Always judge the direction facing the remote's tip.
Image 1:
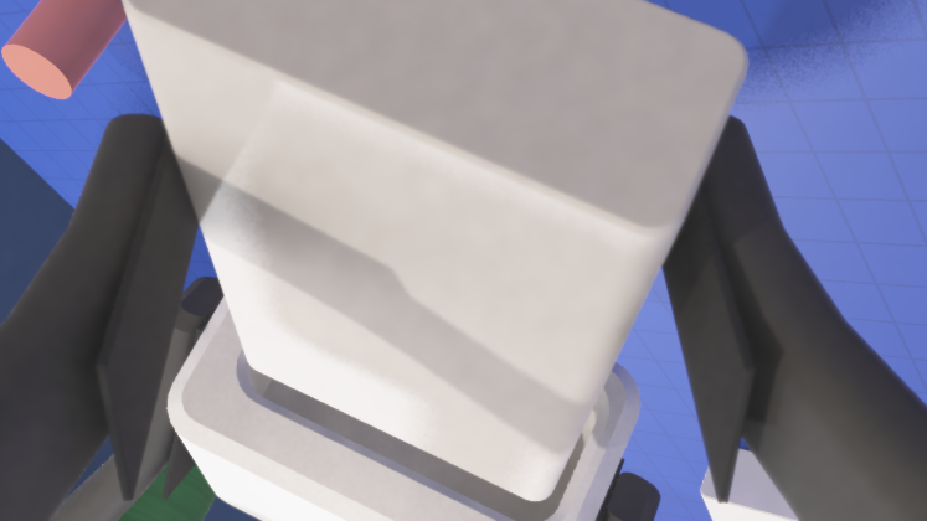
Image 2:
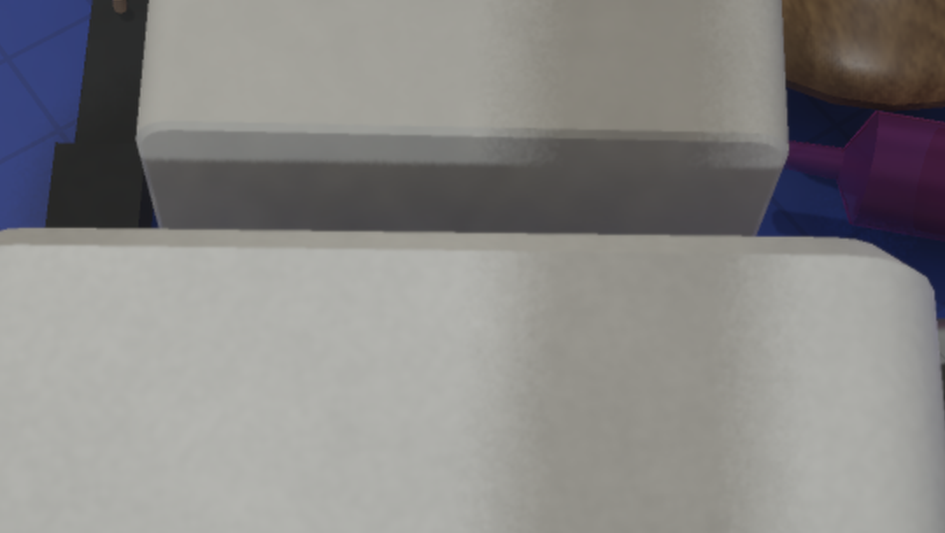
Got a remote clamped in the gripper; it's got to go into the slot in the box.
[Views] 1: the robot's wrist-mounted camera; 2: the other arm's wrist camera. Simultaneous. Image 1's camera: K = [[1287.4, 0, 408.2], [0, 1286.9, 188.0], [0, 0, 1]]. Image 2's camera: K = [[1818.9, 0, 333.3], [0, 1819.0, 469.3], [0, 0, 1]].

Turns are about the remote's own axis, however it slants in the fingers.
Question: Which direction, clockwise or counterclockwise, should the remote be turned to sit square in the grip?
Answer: clockwise
